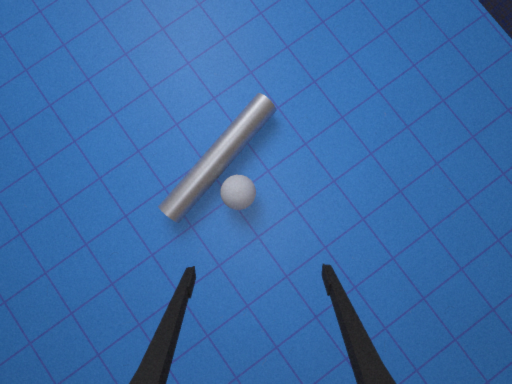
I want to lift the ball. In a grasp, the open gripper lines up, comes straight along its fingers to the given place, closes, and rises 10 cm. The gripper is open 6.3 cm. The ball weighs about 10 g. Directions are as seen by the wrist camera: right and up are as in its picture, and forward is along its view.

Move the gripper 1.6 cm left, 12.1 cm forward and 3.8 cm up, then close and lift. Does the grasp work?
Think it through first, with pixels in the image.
Open fingertips: (204, 194) and (274, 193)
Their height above the table: 1.9 cm
Way in: clear.
The fingers overlap it by 1.2 cm from their tips.
Width at the pads: 3.0 cm
Once gripped, the pads press on it about 15° from head-on.
Weight: about 10 g
Center of mass: (238, 192)
The pads can hold that.
Answer: Yes
